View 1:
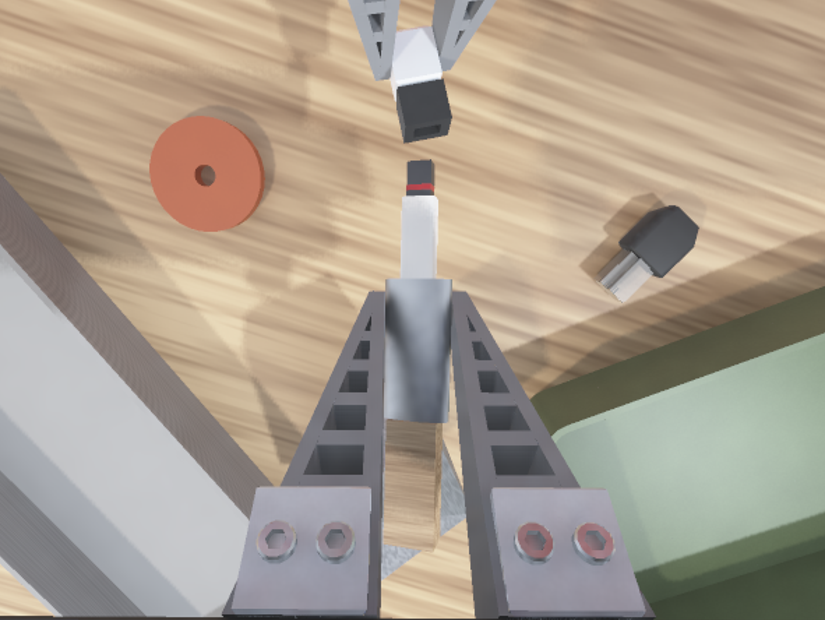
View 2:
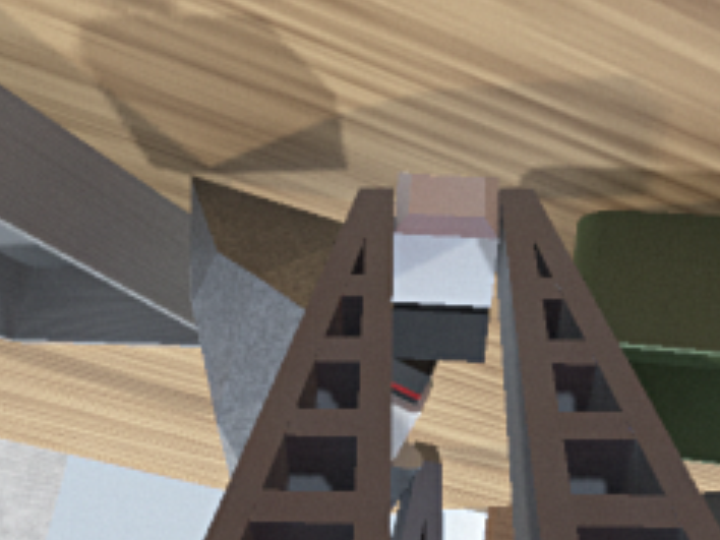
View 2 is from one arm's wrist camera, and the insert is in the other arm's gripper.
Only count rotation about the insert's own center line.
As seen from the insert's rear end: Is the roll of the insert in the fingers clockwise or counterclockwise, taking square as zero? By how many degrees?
counterclockwise, 17°
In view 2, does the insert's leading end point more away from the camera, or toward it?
toward
